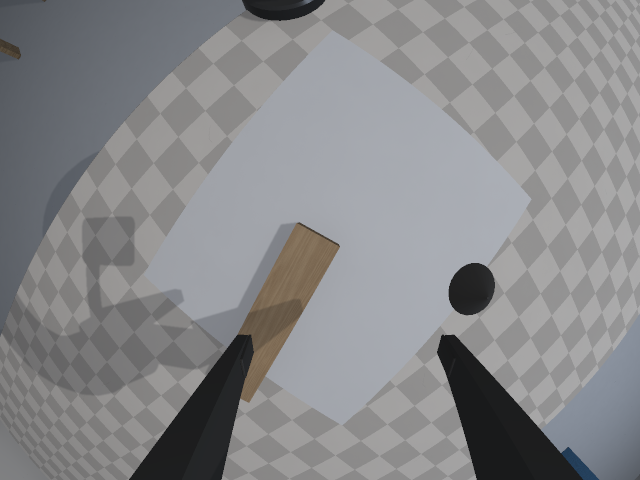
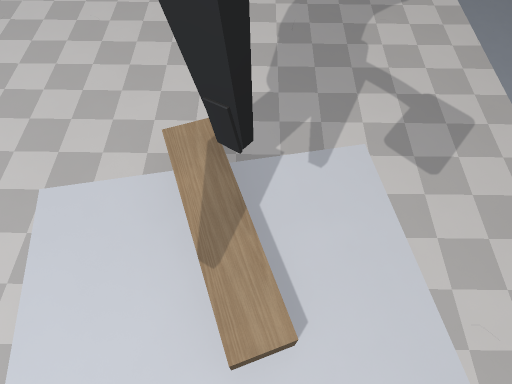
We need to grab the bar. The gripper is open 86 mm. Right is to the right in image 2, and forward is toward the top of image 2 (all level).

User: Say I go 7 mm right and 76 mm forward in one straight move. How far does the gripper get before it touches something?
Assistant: All the way
